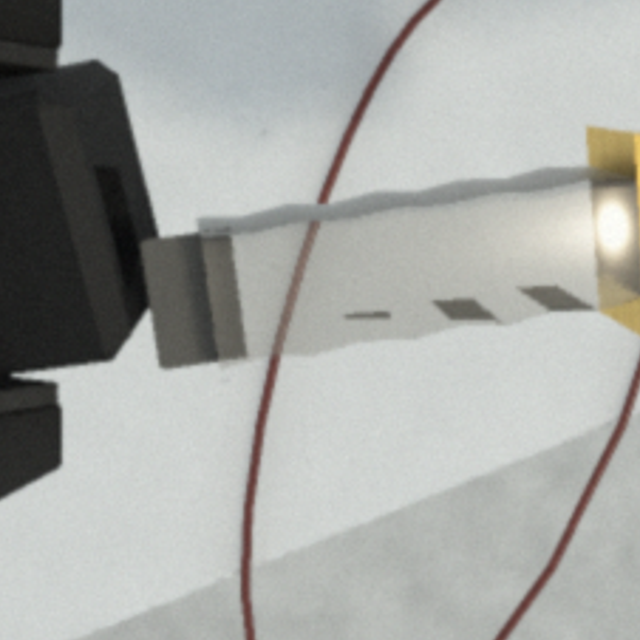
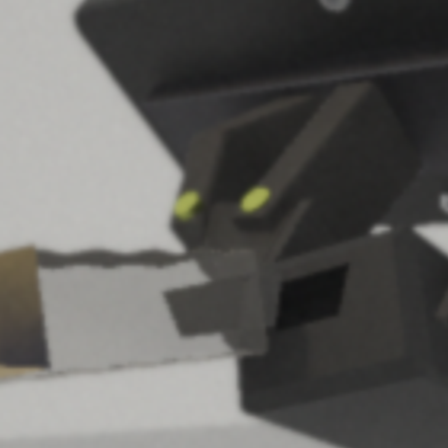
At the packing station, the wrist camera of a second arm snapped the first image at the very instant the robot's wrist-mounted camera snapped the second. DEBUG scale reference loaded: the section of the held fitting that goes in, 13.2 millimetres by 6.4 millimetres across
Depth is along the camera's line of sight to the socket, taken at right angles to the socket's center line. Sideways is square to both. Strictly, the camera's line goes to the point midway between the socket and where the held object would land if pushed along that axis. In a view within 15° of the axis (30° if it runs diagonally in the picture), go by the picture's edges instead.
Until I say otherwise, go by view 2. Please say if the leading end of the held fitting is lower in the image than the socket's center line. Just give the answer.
Yes
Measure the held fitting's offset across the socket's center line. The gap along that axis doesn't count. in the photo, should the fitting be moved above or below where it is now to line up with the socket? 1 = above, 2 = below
1
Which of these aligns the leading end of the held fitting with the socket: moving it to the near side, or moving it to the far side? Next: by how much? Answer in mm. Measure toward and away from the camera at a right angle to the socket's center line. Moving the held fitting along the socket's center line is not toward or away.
Near side, 7.2 mm
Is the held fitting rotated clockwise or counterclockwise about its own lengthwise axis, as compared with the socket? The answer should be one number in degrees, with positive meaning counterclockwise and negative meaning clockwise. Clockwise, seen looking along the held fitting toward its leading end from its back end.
-6
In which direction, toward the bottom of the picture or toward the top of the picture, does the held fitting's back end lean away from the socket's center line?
Down
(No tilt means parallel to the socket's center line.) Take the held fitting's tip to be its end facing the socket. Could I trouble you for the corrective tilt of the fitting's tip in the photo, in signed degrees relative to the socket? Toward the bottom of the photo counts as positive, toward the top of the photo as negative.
+16°
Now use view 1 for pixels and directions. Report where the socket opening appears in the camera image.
[120, 220]
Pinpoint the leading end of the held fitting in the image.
[149, 299]
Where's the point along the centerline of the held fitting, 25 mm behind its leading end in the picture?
[391, 262]
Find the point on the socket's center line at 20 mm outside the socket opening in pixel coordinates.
[315, 188]
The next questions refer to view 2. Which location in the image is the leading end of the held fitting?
[244, 305]
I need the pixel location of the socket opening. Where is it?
[305, 299]
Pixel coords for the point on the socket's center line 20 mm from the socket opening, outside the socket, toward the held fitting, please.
[220, 254]
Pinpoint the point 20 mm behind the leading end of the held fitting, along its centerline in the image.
[149, 311]
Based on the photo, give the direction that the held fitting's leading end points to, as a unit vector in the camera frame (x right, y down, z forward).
[0.62, -0.06, 0.78]
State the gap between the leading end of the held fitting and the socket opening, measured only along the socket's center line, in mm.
1.2 mm
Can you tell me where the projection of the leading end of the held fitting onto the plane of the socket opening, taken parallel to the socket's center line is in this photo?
[249, 308]
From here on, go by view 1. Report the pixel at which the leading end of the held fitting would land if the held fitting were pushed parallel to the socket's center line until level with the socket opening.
[138, 300]
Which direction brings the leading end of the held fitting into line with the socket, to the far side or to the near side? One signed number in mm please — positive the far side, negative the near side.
-1.5
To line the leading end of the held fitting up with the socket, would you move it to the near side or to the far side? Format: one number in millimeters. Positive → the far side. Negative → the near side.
-1.5
